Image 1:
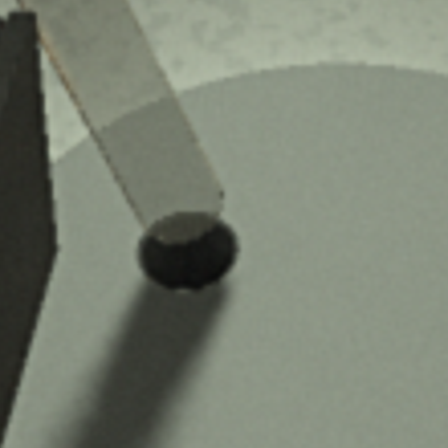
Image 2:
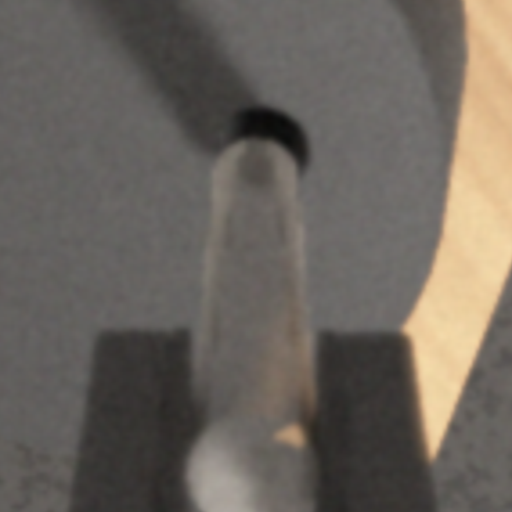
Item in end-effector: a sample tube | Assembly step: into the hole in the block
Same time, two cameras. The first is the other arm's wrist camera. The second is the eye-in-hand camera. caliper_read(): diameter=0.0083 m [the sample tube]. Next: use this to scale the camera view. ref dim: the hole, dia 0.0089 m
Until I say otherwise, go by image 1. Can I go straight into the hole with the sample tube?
Not yet. Tilt the sample tube's rear end 13.6° to the right and 2.7° nearer to the camera, pivoting on its leading end. Then push it straight in.
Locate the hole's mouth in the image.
(188, 251)
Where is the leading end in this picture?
(184, 210)
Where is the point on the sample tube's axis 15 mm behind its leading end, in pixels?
(129, 108)
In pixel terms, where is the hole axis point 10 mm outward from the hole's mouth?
(179, 184)
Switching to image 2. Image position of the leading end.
(255, 178)
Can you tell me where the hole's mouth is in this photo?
(263, 149)
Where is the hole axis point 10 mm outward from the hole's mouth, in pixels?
(247, 196)
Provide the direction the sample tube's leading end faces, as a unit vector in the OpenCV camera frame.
[0.01, -0.38, 0.93]
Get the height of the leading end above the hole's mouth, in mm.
5.8
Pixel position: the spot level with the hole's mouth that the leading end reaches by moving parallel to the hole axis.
(264, 151)
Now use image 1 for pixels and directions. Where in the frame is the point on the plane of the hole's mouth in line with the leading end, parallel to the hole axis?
(189, 249)
